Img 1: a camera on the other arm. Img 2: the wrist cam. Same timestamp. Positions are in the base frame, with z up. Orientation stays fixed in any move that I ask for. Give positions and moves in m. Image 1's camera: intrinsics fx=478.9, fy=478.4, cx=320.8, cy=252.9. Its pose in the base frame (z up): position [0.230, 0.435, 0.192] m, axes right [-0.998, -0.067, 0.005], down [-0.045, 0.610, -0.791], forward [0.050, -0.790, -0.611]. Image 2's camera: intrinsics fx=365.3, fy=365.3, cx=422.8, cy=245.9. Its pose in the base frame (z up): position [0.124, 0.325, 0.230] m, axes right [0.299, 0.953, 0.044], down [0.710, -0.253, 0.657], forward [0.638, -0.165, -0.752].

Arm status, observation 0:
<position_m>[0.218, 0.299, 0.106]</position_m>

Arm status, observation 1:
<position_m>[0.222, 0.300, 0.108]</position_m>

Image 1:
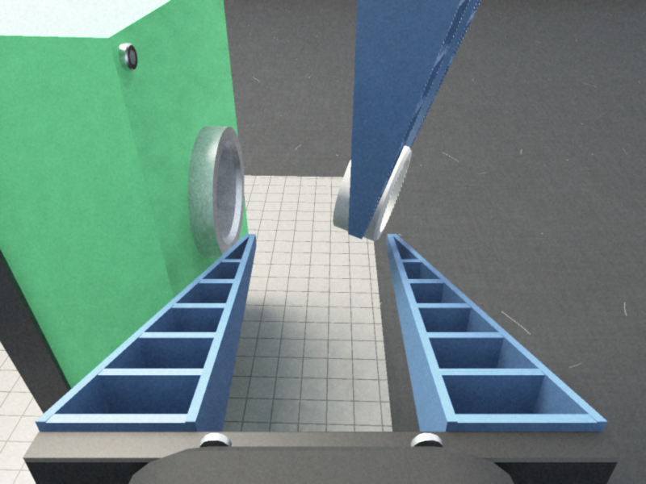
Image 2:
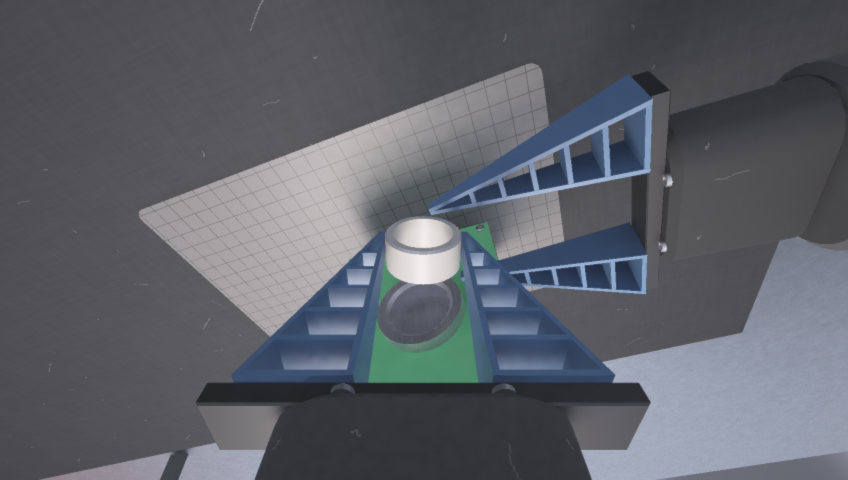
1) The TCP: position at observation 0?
[0.218, 0.299, 0.106]
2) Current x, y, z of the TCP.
[0.222, 0.300, 0.108]
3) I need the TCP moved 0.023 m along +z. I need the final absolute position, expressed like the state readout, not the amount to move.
[0.222, 0.300, 0.131]
